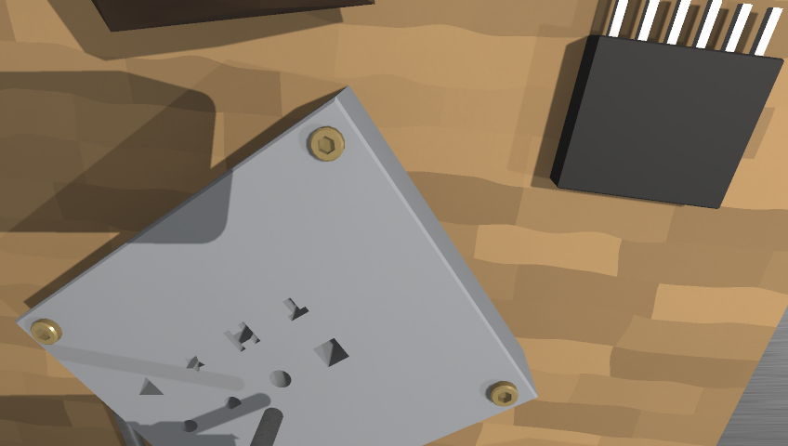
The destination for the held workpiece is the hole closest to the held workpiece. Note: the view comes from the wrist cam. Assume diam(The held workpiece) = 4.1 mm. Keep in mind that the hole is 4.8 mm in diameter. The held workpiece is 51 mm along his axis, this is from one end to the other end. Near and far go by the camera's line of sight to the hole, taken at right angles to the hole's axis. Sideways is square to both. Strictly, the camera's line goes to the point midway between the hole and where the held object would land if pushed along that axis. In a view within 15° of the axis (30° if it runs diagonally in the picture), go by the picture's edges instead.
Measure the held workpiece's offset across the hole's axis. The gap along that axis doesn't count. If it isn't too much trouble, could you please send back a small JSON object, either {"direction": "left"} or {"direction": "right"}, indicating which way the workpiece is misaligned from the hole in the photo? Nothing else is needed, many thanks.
{"direction": "right"}
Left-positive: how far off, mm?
-1 mm
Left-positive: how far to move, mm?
1 mm
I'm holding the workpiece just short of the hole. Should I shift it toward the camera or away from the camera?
I should shift it toward the camera.
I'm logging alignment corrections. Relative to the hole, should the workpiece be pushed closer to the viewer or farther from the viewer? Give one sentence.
It should be pushed closer to the viewer.
